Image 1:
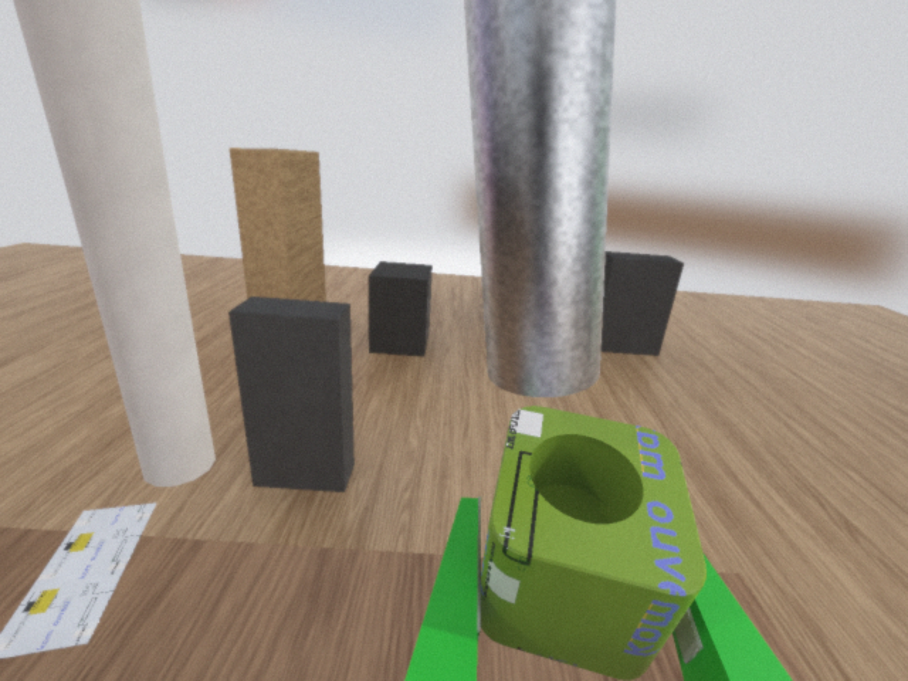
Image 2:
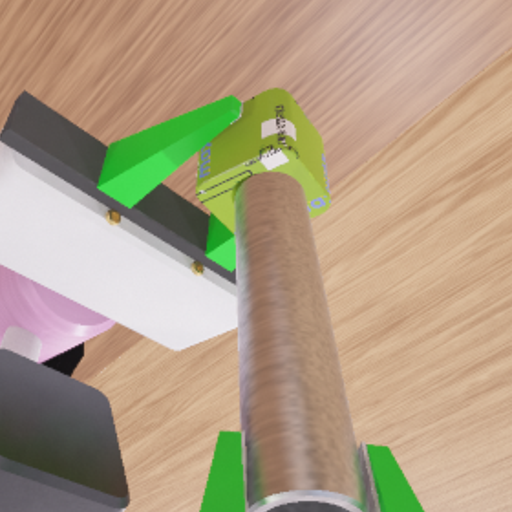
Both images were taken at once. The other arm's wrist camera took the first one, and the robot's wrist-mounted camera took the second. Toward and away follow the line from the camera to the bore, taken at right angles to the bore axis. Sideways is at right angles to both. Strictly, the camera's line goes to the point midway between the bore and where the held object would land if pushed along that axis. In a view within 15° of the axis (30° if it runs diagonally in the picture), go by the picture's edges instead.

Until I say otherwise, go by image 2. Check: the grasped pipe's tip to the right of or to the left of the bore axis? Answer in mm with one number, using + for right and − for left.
1.5
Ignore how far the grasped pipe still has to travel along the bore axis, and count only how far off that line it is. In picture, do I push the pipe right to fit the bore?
No
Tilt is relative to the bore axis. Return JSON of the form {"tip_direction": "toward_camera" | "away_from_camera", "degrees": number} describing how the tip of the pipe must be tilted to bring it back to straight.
{"tip_direction": "toward_camera", "degrees": 13}
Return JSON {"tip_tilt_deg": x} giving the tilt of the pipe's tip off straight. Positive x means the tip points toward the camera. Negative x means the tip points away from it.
{"tip_tilt_deg": -13}
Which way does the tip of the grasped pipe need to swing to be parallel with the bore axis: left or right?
Right
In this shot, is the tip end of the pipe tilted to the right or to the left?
It's tilted to the left.
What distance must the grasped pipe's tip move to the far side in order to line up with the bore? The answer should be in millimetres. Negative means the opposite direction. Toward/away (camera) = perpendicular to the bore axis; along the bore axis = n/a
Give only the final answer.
10.7
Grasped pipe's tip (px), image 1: [542, 369]
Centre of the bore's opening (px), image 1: [585, 474]
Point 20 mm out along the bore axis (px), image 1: [621, 362]
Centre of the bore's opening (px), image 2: [263, 195]
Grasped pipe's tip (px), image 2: [269, 201]
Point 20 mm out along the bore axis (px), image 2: [265, 259]
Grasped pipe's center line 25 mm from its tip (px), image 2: [278, 275]
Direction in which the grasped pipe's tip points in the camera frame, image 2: [0.05, -0.61, 0.79]
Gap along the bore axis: 12.1 mm
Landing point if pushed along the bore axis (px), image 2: [268, 164]
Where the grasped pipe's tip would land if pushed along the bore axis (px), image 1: [530, 430]
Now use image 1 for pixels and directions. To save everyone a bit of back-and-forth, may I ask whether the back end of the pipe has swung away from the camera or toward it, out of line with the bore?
Away
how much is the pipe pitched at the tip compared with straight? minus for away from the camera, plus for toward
+7°
